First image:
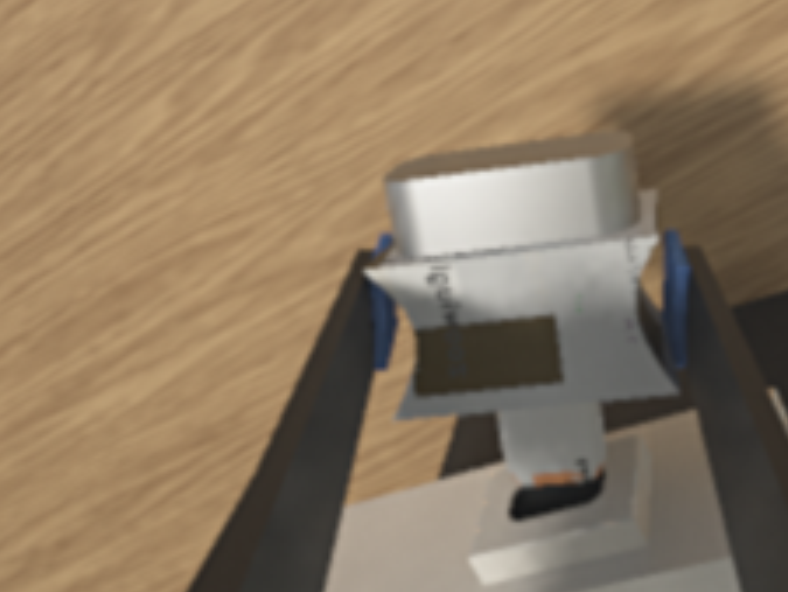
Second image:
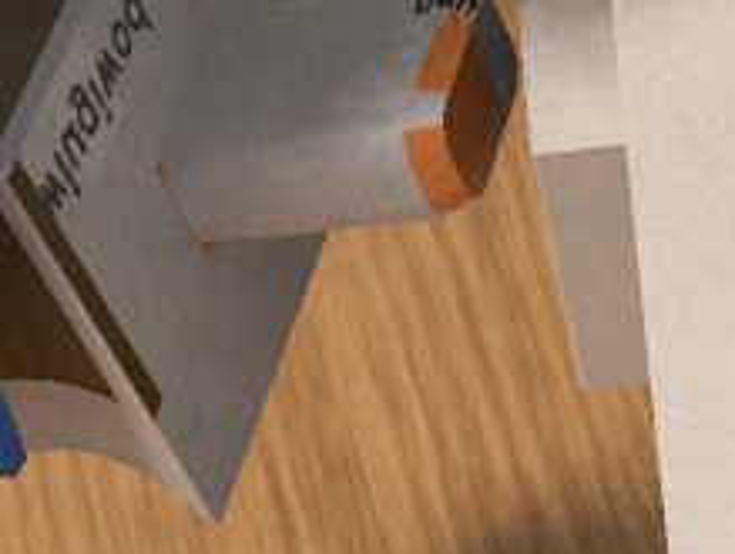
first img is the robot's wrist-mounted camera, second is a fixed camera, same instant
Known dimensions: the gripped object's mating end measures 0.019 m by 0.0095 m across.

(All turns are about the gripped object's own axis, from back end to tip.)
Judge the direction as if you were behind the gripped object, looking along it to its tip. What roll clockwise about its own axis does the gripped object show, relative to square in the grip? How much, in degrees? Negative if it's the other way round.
6
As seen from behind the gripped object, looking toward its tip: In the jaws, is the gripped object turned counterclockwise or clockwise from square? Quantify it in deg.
Clockwise, 6 degrees
